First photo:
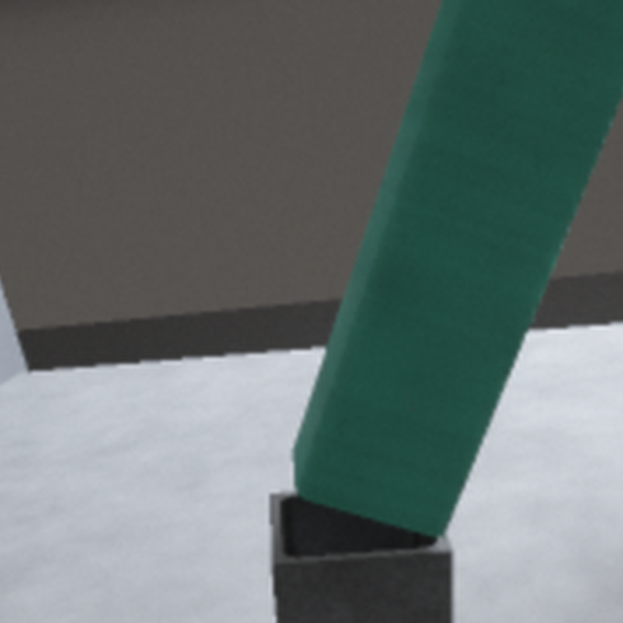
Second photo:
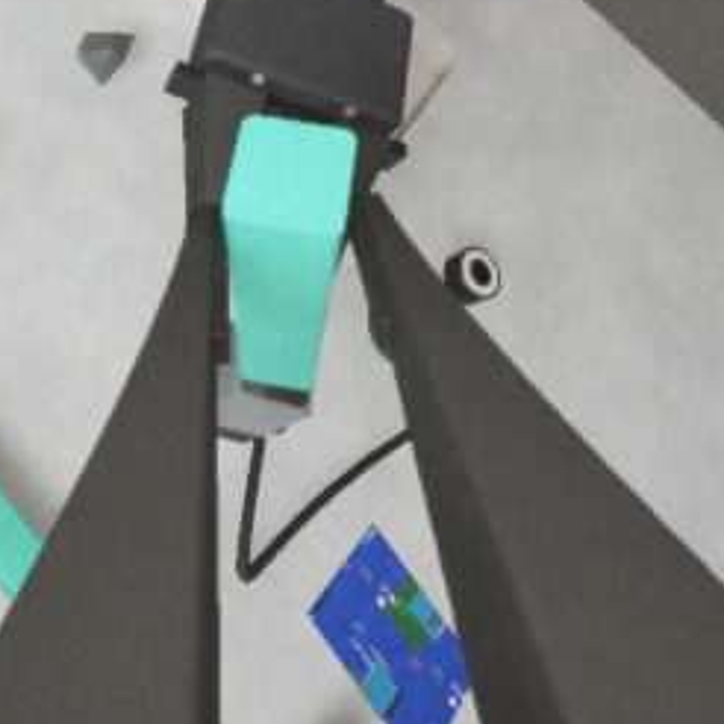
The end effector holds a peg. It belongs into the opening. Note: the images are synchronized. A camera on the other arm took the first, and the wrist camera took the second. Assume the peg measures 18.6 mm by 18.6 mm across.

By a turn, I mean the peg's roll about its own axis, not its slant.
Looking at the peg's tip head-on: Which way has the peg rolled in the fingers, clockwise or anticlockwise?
anticlockwise
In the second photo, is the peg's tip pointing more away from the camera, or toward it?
away
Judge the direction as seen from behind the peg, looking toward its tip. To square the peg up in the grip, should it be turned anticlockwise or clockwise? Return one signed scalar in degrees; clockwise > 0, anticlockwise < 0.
-14.7
